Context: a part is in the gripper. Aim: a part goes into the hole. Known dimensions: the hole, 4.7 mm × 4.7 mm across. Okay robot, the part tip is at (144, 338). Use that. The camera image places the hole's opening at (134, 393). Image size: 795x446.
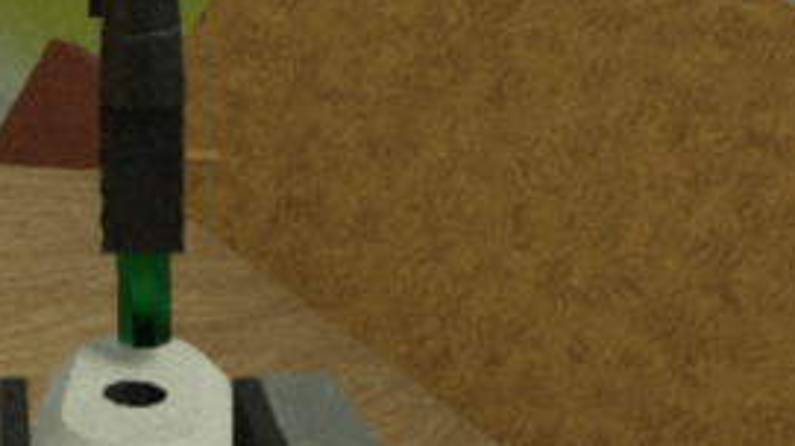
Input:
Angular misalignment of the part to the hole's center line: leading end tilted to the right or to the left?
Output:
Right
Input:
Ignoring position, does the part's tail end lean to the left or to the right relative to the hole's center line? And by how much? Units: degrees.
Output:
2° left
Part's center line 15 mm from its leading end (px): (142, 151)
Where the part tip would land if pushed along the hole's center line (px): (144, 363)
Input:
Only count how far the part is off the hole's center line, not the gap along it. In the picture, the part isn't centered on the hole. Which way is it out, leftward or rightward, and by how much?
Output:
Rightward, 0.6 mm
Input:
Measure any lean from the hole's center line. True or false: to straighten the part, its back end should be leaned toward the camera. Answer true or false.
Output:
false
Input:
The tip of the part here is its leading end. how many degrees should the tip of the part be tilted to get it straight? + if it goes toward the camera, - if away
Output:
+2°
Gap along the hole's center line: 2.1 mm
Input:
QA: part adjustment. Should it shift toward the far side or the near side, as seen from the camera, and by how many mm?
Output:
Near side, 5.5 mm
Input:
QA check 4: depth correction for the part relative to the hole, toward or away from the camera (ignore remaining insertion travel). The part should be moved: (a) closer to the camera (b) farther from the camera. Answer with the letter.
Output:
a
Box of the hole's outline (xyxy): [102, 379, 167, 408]
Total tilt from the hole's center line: 3°
